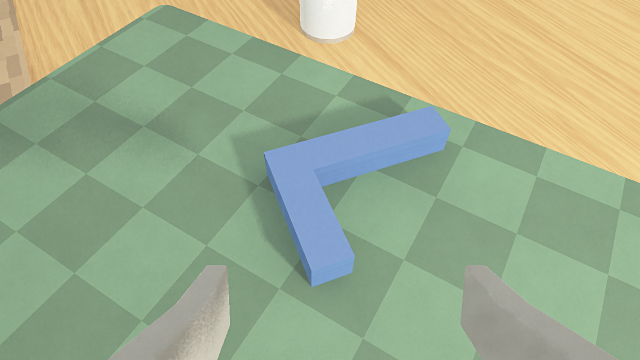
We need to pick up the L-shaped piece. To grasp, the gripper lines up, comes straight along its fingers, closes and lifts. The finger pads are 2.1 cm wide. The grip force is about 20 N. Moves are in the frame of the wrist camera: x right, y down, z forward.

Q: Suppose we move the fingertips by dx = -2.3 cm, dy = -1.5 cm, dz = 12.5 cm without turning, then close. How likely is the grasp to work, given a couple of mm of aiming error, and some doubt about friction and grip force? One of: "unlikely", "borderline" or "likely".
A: likely

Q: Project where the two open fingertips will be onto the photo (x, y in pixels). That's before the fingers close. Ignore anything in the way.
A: [236, 215] and [355, 215]

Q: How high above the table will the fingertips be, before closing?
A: 1.3 cm
